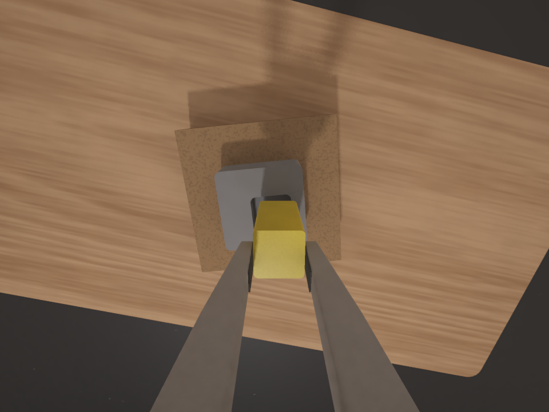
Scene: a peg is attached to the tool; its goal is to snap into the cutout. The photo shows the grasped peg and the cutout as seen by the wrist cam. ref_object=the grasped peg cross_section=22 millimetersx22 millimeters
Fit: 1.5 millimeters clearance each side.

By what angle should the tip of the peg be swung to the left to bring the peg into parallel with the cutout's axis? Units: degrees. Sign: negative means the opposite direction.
0
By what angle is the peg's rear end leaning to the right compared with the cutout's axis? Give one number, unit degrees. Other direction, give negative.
0
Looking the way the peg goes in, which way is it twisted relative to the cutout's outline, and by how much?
Clockwise, 6°
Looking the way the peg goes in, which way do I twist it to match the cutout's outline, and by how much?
Counterclockwise, 6°
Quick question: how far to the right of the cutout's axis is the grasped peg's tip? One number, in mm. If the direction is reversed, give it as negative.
3
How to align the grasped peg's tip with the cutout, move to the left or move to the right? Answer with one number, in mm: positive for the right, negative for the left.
-3
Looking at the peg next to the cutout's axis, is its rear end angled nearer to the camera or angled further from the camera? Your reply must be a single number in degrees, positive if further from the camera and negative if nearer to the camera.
-2
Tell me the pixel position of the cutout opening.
(272,215)
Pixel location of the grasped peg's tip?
(278,218)
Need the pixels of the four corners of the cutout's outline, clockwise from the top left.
(249,197), (290,193), (293,232), (254,235)
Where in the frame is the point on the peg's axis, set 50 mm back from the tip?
(279,254)
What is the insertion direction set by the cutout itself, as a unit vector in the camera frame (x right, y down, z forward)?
[0.00, -0.30, 0.95]
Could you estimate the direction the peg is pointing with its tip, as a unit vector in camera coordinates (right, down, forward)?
[0.00, -0.26, 0.97]
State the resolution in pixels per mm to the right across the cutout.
1.6
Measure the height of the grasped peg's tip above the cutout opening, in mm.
7 mm
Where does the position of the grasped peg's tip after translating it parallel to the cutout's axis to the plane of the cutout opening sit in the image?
(277,214)
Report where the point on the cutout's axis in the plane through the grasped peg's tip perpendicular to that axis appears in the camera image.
(272,219)
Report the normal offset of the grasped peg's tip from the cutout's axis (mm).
3 mm
